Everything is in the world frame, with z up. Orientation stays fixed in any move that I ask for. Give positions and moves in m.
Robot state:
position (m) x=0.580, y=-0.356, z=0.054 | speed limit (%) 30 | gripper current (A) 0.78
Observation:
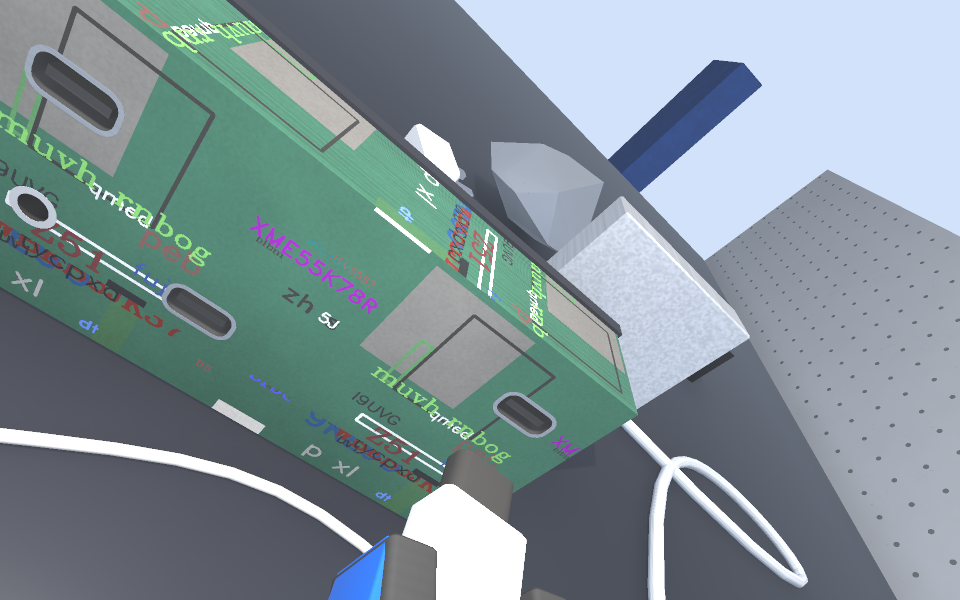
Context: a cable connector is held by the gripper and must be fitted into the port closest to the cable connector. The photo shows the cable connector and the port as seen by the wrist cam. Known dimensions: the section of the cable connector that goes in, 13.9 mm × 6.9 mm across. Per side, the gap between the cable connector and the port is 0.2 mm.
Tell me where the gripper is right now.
x=0.580, y=-0.356, z=0.054
